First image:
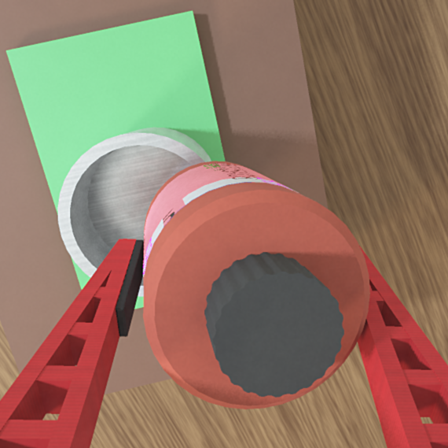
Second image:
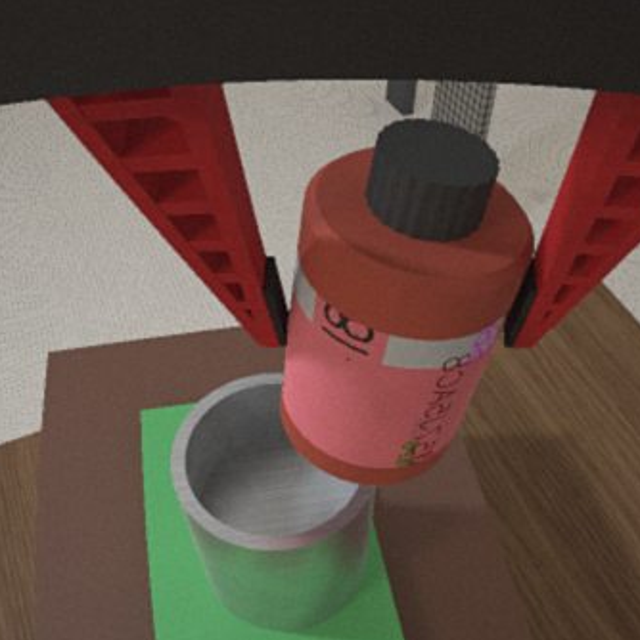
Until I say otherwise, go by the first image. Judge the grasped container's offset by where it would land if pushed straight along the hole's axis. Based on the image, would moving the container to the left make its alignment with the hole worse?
No
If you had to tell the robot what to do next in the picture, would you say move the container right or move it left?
I'd say move it left.
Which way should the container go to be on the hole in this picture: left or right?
left
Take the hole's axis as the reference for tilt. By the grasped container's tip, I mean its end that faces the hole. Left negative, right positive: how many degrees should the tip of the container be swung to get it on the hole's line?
6°
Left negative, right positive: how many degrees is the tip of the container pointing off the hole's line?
-6°
